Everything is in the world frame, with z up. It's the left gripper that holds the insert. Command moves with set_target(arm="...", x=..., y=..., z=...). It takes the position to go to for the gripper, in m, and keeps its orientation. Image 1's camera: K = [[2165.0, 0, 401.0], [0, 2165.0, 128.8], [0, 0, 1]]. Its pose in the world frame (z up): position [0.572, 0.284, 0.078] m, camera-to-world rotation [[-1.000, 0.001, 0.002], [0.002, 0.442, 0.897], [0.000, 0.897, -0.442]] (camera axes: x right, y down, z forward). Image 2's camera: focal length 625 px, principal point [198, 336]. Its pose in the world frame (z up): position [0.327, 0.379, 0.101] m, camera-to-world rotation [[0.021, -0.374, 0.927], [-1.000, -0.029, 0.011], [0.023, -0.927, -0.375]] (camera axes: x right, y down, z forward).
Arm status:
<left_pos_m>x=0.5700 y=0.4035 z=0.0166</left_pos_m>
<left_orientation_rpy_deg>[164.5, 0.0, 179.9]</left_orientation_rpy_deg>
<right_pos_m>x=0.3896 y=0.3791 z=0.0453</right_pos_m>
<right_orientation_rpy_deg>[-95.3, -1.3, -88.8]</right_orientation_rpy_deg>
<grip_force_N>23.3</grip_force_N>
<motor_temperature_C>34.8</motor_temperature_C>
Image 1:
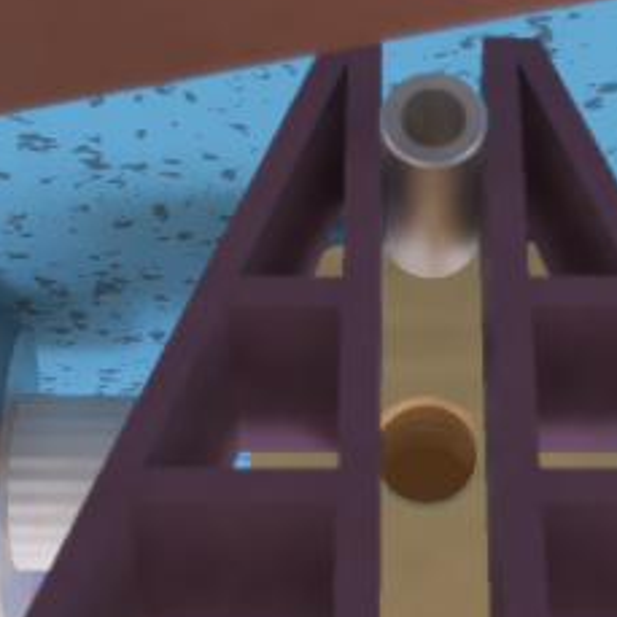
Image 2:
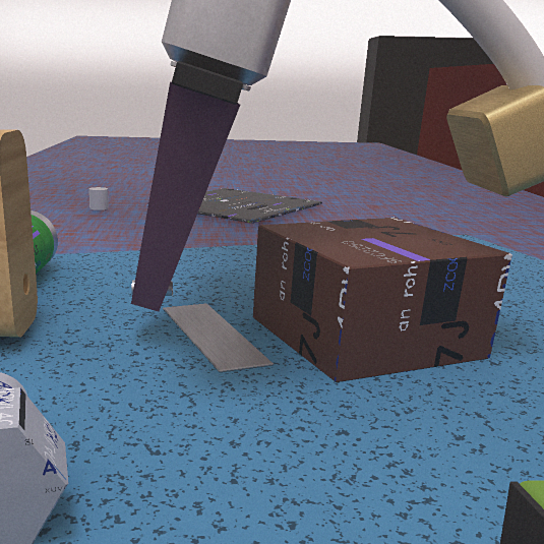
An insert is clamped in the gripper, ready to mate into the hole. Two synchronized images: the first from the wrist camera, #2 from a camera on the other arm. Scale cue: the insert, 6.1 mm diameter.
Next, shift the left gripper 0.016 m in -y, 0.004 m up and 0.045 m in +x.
set_target(arm="left", x=0.6150, y=0.3875, z=0.0206)
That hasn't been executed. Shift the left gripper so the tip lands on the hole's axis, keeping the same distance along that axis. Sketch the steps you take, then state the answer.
Now at x=0.5700 y=0.4035 z=0.0166
Move by x=0.0000 y=0.0000 z=0.0004
x: 0.5700 + 0.0000 = 0.5700
y: 0.4035 + 0.0000 = 0.4035
z: 0.0166 + 0.0004 = 0.0170
Answer: set_target(arm="left", x=0.5700, y=0.4035, z=0.0170)
